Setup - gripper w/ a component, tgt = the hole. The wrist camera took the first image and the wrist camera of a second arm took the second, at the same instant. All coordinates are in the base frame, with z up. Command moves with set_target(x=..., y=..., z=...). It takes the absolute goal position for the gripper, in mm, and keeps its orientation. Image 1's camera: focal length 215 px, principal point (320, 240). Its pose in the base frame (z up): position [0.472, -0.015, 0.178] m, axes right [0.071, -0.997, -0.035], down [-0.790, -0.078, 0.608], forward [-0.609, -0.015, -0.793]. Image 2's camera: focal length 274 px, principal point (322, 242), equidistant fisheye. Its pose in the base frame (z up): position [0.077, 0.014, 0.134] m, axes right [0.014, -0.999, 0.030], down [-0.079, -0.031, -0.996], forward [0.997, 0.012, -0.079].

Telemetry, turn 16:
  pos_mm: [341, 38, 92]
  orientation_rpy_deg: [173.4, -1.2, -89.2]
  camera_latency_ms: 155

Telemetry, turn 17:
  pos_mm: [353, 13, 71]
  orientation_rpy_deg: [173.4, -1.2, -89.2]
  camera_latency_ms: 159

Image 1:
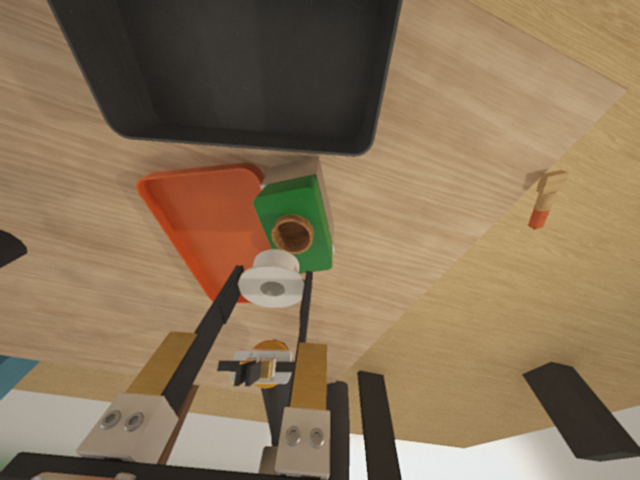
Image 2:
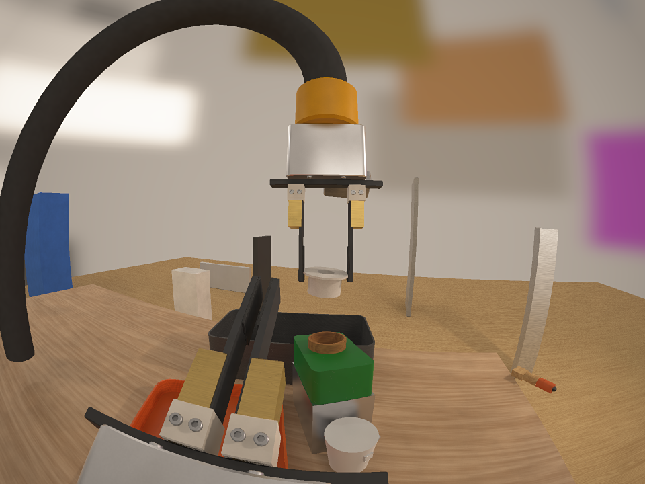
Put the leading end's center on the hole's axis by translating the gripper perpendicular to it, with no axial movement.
set_target(x=349, y=9, z=71)
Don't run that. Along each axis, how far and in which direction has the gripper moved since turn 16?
[12, -25, -21]
